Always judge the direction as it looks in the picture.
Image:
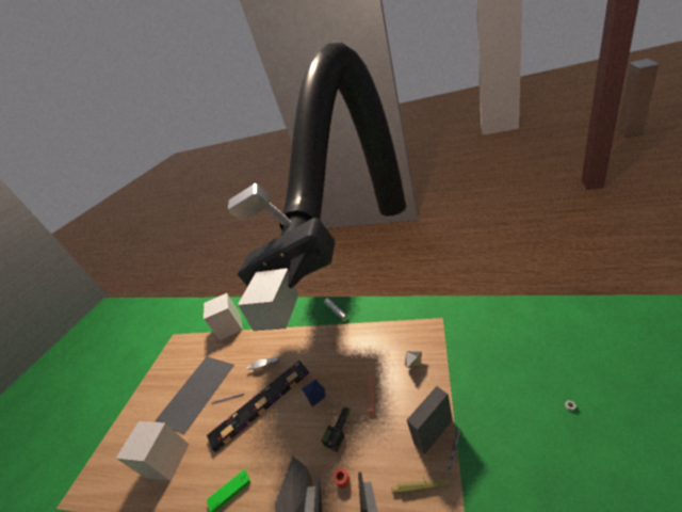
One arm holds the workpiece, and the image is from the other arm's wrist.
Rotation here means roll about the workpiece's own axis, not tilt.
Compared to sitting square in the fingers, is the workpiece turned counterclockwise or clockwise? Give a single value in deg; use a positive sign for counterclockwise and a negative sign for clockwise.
-17
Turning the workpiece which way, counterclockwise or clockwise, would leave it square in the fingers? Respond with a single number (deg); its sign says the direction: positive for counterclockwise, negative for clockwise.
17
